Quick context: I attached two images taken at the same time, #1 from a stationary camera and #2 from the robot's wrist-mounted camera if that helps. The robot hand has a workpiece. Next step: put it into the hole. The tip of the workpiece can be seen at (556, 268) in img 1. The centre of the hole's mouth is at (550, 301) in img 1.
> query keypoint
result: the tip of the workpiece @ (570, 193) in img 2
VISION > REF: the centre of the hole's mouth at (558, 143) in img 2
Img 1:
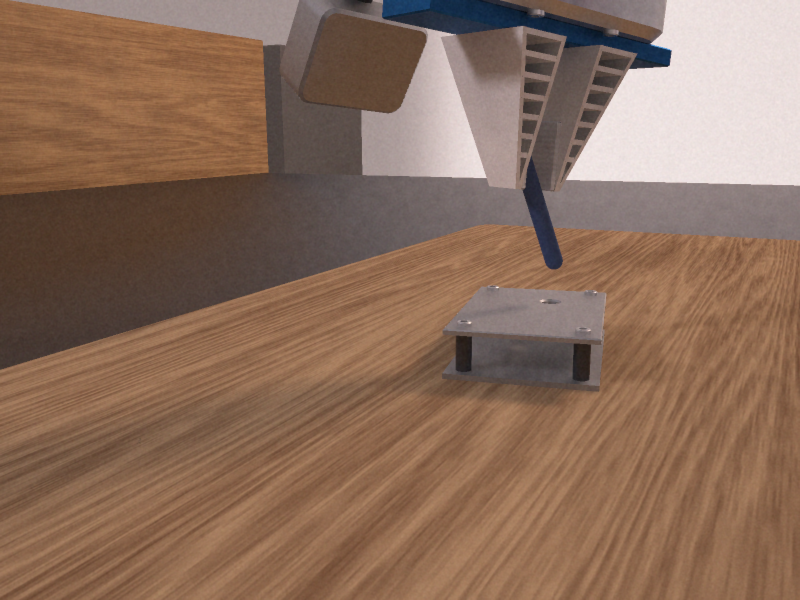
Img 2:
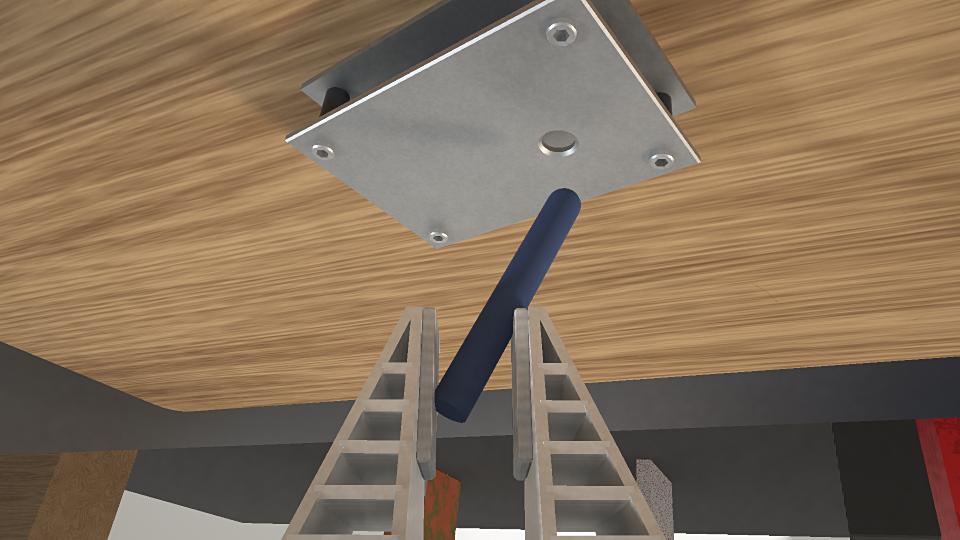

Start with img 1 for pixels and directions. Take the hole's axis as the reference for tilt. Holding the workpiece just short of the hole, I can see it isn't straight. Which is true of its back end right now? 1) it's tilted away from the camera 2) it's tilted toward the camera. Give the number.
2
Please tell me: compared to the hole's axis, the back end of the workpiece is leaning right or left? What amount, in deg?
Left, 17°
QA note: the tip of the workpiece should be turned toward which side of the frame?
Left
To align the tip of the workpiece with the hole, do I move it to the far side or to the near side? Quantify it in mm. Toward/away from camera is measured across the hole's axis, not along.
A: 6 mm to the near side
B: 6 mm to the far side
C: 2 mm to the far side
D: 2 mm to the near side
D
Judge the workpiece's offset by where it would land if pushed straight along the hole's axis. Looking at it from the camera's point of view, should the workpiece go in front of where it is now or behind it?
front
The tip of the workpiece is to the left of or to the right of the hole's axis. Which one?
Right
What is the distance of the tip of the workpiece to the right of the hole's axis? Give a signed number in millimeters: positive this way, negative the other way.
+2
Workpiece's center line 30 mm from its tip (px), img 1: (531, 188)
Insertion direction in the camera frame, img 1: [0.01, 0.98, 0.22]
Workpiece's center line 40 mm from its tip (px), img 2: (465, 378)
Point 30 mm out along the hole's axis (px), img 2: (551, 285)
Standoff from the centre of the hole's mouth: 11 mm
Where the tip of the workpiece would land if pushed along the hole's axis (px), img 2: (572, 144)
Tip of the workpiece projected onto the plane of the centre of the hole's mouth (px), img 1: (555, 300)
